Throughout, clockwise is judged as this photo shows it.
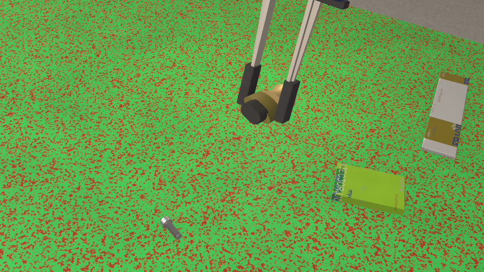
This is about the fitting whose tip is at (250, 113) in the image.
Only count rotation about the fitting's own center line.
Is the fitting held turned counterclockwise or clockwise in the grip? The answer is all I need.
clockwise
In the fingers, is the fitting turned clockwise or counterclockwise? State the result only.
clockwise
